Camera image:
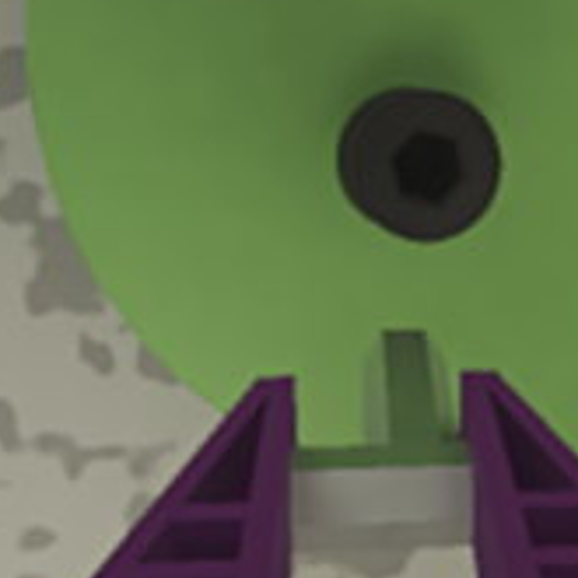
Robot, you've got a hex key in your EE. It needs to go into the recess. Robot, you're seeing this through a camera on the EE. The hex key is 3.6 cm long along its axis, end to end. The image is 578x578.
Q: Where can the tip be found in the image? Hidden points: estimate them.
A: (403, 361)

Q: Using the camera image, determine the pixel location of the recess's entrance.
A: (429, 167)

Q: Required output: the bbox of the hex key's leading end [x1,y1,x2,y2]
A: [369, 331, 437, 390]

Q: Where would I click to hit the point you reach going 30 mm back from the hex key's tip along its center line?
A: (416, 490)

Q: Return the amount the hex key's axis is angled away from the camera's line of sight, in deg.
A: 23 deg

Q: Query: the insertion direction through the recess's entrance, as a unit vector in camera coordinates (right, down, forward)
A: [-0.29, -0.17, 0.94]

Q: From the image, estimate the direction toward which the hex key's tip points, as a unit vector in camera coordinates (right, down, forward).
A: [-0.09, -0.33, 0.94]

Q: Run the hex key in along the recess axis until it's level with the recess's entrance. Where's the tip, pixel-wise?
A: (357, 317)

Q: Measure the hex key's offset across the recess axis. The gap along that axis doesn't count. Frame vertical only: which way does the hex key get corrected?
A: Toward the top

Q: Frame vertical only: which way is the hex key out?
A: Toward the bottom

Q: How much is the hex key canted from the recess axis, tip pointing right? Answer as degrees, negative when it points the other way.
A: 11

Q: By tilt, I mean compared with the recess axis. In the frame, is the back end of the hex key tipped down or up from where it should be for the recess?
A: down

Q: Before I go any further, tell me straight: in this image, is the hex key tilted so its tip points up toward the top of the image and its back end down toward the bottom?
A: Yes

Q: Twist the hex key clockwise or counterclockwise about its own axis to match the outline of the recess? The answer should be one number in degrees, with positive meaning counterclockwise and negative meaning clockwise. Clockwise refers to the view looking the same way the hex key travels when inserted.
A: -17

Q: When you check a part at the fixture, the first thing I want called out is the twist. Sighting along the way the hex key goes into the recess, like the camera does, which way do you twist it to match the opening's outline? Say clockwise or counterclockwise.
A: clockwise
